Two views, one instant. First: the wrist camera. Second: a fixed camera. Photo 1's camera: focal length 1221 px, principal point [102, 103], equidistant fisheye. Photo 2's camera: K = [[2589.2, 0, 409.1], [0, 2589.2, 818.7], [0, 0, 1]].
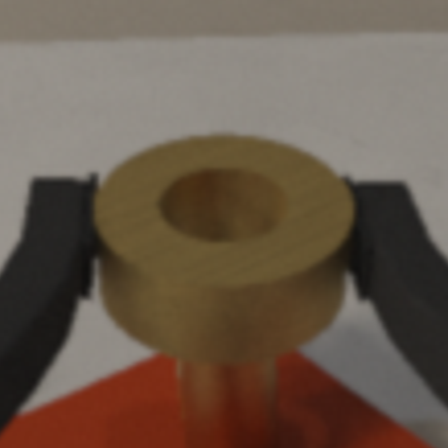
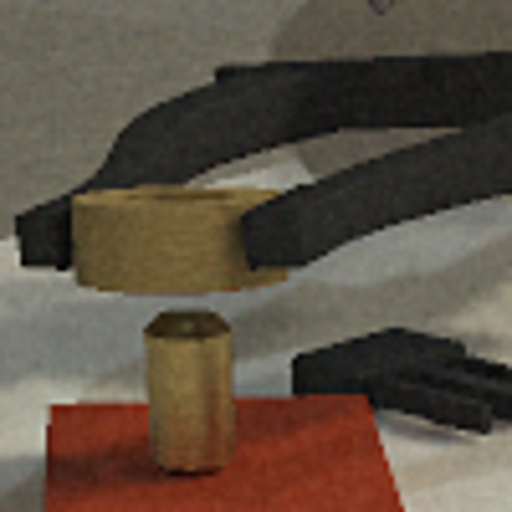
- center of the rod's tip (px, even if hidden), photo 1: [223, 320]
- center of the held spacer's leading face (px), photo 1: [222, 281]
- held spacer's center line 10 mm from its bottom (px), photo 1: [223, 221]
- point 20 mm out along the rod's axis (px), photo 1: [214, 193]
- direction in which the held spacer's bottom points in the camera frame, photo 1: [0.05, 0.86, 0.51]
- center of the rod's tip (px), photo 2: [187, 316]
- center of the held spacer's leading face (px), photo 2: [182, 280]
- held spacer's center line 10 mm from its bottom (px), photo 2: [179, 215]
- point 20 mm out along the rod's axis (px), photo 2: [182, 189]
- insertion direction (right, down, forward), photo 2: [0.00, 0.90, 0.43]
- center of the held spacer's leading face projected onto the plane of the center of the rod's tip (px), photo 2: [183, 317]
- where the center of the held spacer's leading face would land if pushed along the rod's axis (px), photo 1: [225, 317]

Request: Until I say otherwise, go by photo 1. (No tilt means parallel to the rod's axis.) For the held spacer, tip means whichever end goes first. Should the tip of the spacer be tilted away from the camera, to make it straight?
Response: No

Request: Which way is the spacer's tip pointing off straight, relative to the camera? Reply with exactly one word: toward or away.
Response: away

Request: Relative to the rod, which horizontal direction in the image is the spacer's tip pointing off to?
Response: Left

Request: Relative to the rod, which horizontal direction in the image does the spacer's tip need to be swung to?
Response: Right

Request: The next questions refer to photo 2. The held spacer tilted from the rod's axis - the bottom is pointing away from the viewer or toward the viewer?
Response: toward

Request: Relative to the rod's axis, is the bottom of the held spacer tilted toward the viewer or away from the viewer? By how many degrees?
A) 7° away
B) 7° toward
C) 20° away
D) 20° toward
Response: B
